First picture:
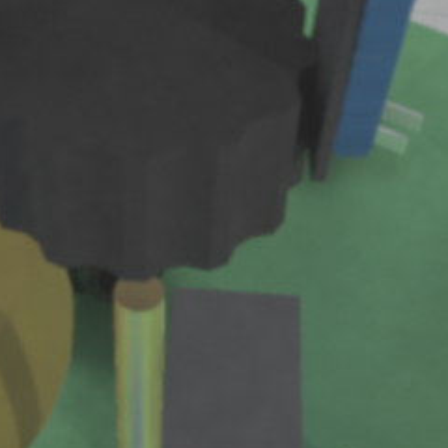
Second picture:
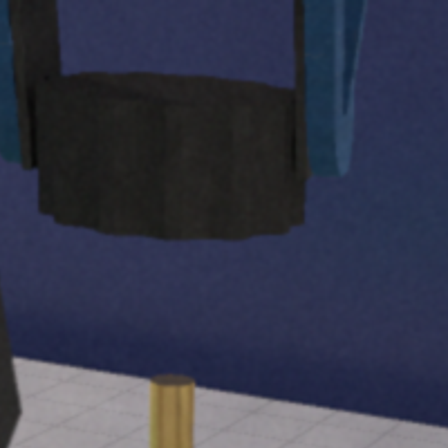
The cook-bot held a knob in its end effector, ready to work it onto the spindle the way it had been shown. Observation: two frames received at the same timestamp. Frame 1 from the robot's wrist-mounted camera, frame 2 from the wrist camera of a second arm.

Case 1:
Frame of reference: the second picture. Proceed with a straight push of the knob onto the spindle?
Yes. It's lined up and straight, so guide it straight on.
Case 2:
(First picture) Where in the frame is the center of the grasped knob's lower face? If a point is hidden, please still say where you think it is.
[140, 158]
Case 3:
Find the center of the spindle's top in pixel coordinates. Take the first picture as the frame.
[139, 292]
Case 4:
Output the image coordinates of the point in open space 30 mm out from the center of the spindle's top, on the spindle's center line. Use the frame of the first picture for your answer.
[139, 113]
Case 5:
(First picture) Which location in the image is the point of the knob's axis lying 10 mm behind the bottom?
[140, 89]
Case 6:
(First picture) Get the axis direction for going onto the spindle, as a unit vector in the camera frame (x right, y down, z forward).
[0.01, 0.71, 0.71]
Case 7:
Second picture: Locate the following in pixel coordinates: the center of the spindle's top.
[172, 380]
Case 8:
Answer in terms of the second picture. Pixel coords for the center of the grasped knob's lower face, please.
[173, 215]
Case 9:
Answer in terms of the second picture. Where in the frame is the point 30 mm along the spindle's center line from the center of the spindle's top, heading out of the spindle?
[174, 166]
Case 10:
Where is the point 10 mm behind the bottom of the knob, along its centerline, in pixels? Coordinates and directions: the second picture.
[173, 140]
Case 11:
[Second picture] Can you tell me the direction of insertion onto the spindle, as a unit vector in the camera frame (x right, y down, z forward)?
[-0.07, 0.92, 0.38]
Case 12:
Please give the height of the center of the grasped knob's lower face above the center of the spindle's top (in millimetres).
23.4 mm
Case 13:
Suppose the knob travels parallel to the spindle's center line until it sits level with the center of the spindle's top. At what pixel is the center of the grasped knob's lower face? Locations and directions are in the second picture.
[171, 380]
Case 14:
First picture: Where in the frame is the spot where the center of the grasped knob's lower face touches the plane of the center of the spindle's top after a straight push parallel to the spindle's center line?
[140, 292]
